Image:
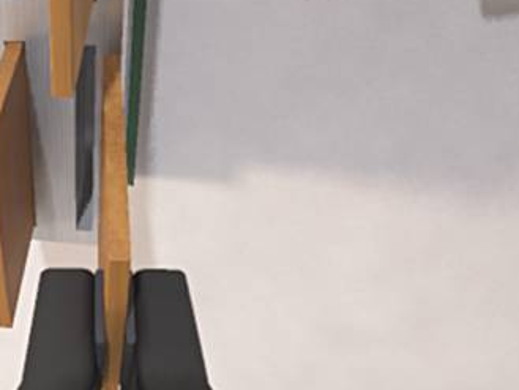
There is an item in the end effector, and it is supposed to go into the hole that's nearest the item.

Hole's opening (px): (84, 148)
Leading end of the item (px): (107, 156)
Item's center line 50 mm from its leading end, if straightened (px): (79, 355)
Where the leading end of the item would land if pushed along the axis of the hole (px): (108, 150)
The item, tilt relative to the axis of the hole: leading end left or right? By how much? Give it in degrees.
Left, 6°
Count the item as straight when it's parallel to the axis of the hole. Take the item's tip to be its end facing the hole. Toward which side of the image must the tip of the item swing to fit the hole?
Right
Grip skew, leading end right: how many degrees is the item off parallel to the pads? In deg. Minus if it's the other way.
0
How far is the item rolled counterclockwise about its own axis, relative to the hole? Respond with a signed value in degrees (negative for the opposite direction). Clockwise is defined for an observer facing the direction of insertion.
0
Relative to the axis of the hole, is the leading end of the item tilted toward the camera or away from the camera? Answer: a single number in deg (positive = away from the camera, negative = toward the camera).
1
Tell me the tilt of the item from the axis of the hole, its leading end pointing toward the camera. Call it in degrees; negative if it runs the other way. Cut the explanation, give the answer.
-1
